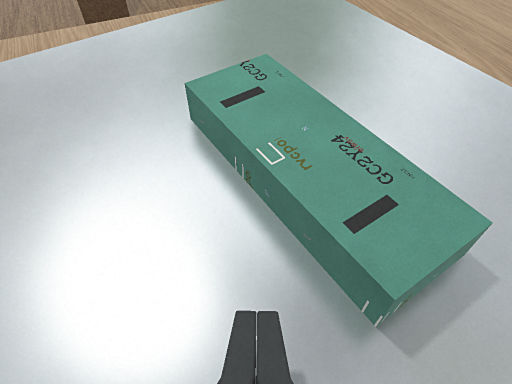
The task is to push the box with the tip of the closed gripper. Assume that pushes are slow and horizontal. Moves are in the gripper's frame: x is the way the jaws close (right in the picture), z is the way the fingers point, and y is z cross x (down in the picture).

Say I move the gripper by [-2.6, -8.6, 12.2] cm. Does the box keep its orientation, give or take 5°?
No

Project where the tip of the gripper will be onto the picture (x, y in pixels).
[218, 85]

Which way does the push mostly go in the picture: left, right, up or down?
up

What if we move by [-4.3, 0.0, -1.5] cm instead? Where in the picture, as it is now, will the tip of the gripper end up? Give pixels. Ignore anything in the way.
[120, 358]
